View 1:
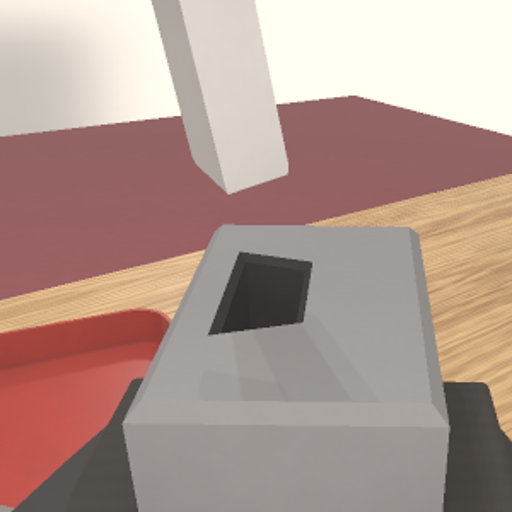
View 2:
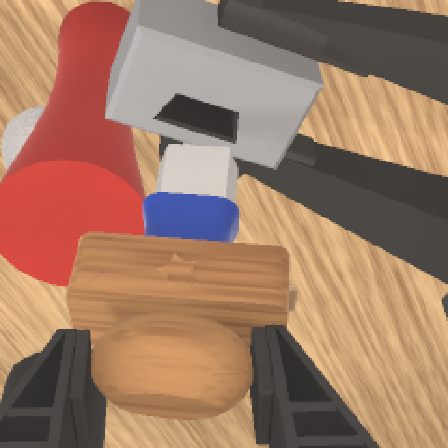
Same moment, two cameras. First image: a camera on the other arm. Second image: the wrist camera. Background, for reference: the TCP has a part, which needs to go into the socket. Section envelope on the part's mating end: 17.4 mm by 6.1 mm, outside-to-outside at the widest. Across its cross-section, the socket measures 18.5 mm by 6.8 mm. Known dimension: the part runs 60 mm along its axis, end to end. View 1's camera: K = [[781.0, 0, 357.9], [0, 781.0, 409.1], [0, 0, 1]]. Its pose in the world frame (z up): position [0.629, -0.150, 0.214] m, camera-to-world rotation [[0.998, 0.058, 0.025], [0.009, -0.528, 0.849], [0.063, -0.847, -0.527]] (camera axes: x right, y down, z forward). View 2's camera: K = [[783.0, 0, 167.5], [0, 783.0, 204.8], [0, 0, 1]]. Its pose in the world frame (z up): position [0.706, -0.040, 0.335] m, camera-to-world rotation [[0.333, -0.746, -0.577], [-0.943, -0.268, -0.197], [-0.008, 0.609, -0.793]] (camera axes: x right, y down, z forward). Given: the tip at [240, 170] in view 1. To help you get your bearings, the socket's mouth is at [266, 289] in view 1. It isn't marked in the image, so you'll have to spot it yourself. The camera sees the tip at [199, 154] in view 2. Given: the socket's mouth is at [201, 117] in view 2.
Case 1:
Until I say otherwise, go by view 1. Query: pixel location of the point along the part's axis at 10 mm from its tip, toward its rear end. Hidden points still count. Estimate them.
[213, 54]
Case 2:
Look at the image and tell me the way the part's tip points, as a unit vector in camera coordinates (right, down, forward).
[0.16, 0.86, 0.49]
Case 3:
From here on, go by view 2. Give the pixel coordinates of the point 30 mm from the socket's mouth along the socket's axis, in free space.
[203, 203]
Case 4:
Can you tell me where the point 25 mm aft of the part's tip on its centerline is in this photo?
[187, 244]
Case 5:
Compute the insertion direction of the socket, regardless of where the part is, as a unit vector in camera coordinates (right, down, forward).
[0.02, -0.65, 0.76]
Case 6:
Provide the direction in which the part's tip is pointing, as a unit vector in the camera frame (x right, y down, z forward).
[0.12, -0.75, 0.65]
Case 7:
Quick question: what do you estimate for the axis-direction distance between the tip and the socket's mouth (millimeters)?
12
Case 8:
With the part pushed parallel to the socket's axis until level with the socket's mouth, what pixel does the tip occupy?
[198, 123]
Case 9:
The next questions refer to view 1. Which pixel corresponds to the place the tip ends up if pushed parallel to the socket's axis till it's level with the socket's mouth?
[249, 289]
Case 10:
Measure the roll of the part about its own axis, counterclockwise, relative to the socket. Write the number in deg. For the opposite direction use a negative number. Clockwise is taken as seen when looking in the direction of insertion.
20.7
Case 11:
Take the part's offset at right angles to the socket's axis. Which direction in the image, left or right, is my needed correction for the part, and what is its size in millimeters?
Right, 2 mm
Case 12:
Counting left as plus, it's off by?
2 mm
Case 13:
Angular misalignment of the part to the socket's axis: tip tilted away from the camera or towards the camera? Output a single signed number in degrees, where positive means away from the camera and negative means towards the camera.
-4.1
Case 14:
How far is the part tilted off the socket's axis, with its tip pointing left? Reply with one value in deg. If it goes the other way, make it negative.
-9.4
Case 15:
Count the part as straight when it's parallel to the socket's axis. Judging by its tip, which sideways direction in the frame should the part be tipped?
Left
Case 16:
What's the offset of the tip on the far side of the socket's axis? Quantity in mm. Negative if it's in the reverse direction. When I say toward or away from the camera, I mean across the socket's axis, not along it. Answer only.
0
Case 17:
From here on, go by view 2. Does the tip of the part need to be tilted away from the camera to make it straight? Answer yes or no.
yes
